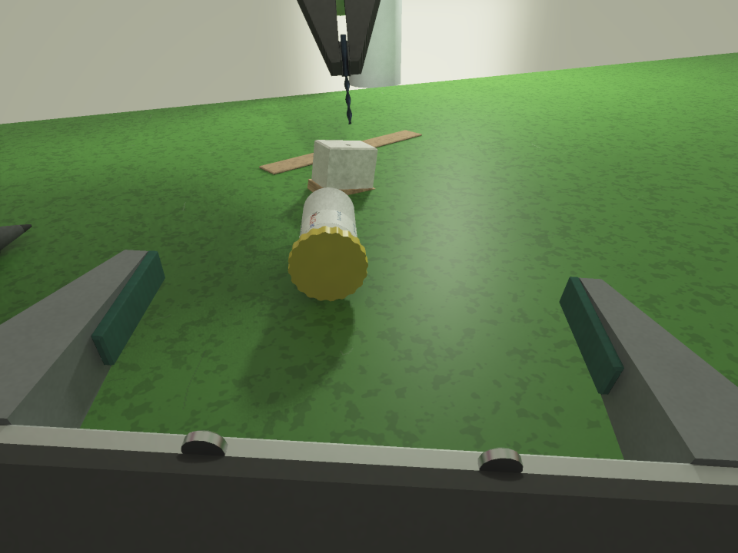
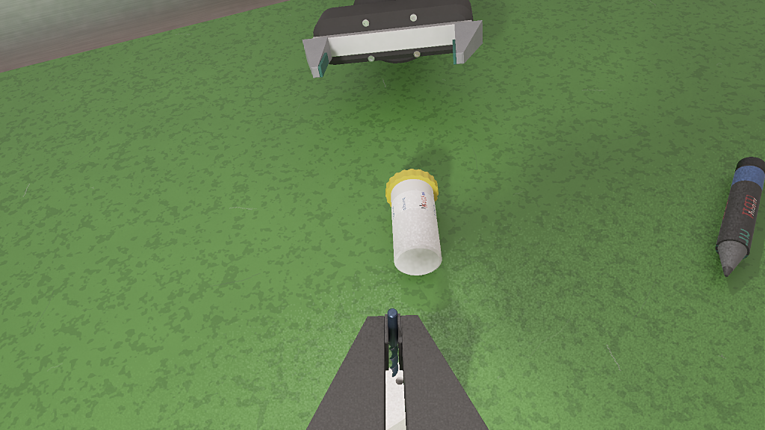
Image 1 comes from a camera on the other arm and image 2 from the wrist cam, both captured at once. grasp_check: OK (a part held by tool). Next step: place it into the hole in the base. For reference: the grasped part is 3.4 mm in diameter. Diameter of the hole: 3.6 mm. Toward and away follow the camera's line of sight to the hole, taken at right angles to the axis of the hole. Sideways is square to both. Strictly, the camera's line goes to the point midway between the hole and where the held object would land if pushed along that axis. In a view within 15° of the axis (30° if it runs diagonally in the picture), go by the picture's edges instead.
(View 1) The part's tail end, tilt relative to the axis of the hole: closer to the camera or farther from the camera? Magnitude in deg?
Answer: 0°
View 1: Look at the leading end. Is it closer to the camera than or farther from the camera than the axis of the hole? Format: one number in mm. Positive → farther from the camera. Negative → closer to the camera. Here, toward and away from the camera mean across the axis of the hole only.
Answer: 2.0
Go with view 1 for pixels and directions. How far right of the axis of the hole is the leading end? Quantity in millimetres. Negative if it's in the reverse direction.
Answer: -0.2
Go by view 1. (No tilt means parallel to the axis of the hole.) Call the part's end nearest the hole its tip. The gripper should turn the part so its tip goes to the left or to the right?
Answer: So the tip goes to the left.
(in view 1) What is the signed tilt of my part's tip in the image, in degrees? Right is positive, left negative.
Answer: 11°
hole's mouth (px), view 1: x=348, y=145
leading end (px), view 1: x=350, y=124
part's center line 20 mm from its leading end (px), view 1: x=347, y=88
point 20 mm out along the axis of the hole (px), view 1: x=351, y=111
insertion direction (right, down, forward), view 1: [-0.13, 0.89, 0.44]
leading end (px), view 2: x=394, y=373
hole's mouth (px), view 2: x=399, y=380
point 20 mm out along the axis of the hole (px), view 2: x=389, y=360
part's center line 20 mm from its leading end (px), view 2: x=393, y=351
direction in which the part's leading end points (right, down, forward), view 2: [0.03, 0.64, 0.77]
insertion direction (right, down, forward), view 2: [0.22, 0.62, 0.75]
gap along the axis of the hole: 12.3 mm
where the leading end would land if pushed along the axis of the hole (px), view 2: x=400, y=385
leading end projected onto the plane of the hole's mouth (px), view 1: x=347, y=144
